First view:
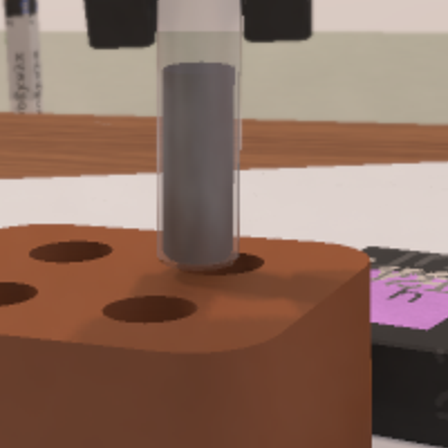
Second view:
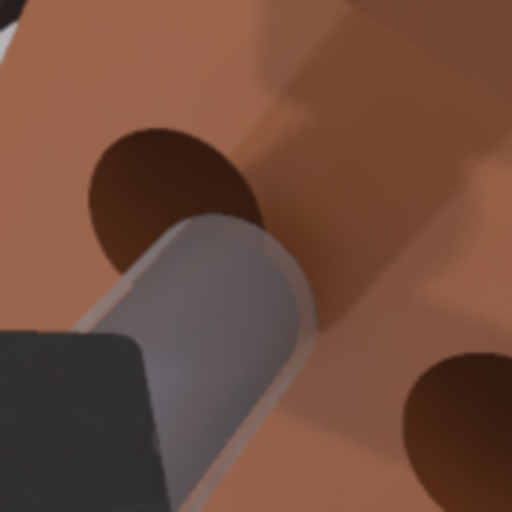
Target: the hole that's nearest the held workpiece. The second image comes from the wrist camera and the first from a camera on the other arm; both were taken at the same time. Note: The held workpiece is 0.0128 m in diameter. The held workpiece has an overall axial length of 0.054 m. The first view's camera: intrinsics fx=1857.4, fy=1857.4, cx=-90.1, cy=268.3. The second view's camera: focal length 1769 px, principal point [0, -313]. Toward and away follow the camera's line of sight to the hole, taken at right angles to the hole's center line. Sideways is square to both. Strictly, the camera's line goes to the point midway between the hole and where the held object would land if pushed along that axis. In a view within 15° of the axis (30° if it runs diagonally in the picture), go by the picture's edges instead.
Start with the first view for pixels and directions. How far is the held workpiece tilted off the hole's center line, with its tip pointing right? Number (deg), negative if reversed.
-2
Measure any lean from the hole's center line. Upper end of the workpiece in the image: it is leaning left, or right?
right
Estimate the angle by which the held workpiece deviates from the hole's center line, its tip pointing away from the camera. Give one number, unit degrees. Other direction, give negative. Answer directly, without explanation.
+1
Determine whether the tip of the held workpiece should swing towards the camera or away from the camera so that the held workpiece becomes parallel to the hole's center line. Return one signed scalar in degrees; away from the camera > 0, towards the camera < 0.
-1
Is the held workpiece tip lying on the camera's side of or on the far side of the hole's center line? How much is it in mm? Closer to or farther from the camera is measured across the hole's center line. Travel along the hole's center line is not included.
5.6 mm to the camera's side
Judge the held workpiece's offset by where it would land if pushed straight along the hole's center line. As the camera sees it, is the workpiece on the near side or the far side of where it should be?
the near side
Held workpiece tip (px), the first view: [197, 260]
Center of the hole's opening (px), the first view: [219, 263]
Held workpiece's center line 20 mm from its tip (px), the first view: [198, 135]
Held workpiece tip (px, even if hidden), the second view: [234, 297]
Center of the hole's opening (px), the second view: [174, 219]
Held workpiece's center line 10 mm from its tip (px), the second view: [180, 361]
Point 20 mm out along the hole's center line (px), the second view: [48, 352]
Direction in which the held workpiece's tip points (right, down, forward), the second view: [0.47, -0.12, 0.87]
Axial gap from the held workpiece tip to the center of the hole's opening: 2.1 mm
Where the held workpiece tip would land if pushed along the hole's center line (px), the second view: [245, 283]
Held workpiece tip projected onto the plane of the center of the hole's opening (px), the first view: [197, 273]
